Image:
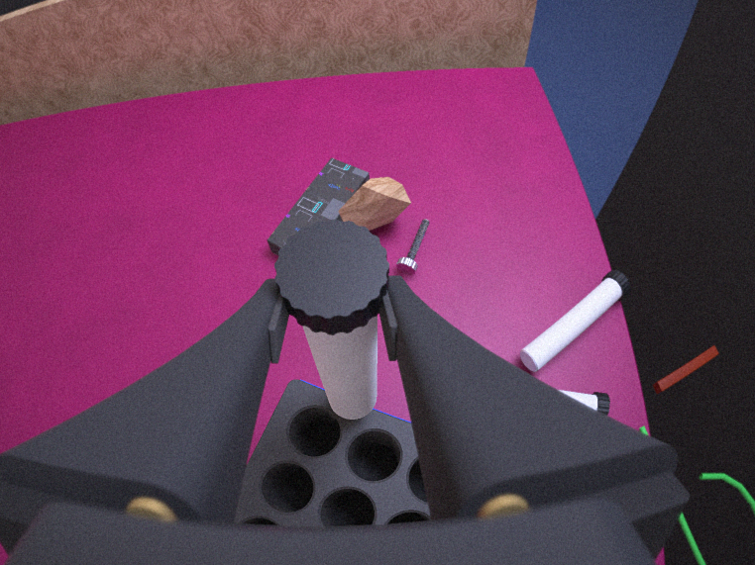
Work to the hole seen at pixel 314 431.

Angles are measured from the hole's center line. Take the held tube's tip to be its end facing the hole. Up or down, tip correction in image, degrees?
Up 2°

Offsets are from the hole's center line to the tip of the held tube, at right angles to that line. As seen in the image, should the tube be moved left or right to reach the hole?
Left

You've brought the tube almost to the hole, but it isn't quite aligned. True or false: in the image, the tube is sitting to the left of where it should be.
False

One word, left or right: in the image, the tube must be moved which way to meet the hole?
left

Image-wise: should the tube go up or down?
Down

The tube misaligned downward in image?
No
